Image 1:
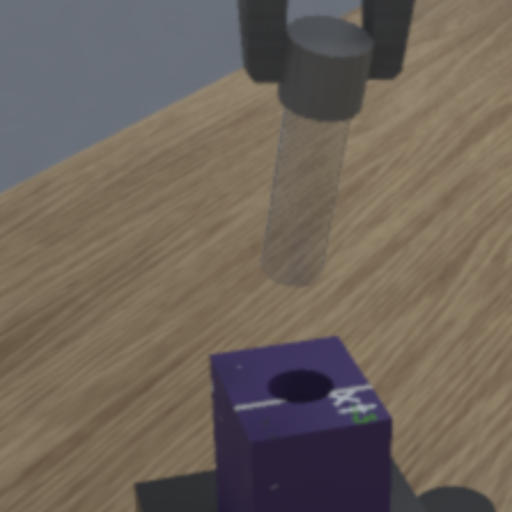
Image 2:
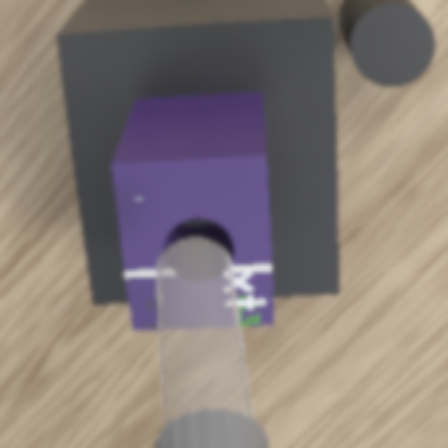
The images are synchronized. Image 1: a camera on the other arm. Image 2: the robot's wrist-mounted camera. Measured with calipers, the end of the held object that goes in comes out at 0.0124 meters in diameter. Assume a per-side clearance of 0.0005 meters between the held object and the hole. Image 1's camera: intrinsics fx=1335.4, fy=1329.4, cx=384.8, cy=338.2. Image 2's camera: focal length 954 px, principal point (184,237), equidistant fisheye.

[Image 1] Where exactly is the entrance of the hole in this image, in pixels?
(300,386)
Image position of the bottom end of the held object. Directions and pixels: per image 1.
(291,269)
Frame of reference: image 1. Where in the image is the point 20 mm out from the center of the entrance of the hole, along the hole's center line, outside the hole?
(299,297)
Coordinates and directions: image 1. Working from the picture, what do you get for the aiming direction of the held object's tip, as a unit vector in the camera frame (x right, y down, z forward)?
[-0.18, 0.77, 0.62]
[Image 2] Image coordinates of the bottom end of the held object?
(193,265)
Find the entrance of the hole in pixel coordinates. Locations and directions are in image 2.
(199,250)
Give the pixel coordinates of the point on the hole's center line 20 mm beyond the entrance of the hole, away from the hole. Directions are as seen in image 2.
(193,302)
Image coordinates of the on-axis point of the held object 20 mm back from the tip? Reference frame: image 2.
(201,350)
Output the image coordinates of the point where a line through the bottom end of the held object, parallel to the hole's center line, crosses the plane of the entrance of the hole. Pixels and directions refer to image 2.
(199,210)
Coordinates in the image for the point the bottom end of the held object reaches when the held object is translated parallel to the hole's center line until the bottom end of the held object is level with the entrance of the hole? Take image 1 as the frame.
(293,366)
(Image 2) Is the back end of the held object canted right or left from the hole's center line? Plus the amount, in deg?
7° right
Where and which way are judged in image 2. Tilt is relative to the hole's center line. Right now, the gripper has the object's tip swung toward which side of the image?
Left
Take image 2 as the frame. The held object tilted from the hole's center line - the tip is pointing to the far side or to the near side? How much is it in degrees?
12° to the near side
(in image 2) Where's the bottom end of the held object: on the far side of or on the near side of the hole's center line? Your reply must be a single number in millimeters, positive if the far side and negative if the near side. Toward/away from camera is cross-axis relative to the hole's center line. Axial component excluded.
-8.1
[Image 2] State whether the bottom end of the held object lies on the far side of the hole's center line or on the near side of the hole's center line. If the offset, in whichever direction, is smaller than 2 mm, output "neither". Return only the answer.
Near side
